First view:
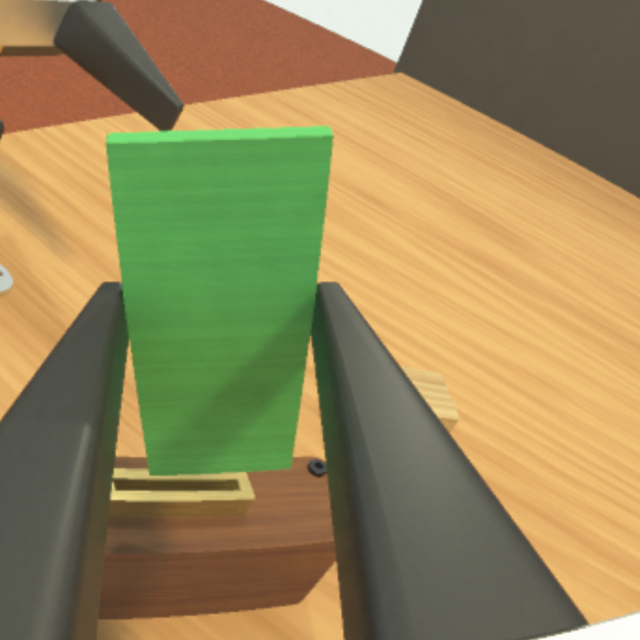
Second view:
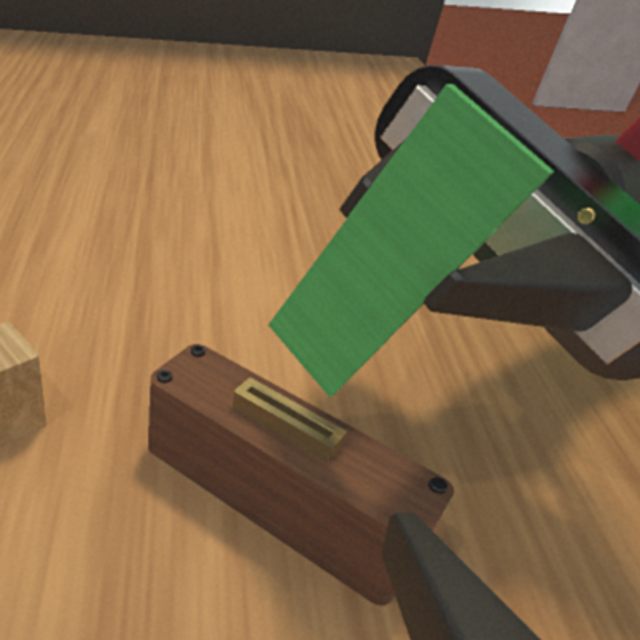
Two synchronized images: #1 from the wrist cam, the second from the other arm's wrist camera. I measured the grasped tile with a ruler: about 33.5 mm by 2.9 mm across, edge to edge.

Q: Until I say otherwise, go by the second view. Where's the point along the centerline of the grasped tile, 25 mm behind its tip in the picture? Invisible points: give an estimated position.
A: [340, 312]
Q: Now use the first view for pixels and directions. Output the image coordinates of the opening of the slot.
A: [178, 485]
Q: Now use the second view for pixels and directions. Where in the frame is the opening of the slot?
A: [289, 410]
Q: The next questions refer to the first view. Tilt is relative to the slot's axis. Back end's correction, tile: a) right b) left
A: a
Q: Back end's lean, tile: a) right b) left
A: b
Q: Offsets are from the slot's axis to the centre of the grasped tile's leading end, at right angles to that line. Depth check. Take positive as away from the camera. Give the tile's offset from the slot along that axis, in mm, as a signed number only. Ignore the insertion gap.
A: -4.3
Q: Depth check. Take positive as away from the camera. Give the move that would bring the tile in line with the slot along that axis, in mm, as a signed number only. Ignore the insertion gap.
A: +4.3
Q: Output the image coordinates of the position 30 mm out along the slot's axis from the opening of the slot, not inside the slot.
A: [214, 409]
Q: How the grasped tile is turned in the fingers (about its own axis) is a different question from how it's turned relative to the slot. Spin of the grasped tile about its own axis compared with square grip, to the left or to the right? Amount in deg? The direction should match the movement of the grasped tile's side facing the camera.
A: 4° right
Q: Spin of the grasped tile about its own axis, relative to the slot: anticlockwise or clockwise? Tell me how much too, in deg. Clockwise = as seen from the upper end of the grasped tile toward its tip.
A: 10° clockwise
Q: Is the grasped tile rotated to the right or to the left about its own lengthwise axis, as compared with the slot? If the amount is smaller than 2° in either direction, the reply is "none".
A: left
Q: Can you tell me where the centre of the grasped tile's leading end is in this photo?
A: [220, 468]
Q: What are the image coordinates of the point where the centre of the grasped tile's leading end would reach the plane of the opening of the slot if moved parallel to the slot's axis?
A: [199, 508]
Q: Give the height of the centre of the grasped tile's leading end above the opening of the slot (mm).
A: 17.0
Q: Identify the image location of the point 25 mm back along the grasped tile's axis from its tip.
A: [220, 410]
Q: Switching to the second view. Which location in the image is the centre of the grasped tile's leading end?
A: [300, 359]
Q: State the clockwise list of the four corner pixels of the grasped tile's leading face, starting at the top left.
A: [267, 325], [272, 323], [334, 395], [329, 397]
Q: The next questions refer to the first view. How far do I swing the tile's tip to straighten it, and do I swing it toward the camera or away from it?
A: 16°, toward the camera
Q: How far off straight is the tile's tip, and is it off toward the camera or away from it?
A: 16°, away from the camera
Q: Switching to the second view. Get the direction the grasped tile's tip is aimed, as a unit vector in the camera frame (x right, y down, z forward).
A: [-0.37, 0.58, 0.73]
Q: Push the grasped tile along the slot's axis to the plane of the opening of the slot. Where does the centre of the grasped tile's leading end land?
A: [291, 394]
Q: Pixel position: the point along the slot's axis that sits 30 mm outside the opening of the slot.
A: [305, 345]
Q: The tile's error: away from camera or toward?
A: Away from the camera.
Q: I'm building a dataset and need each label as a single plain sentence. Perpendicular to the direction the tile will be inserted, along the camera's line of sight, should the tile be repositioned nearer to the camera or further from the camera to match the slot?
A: It should be repositioned nearer to the camera.
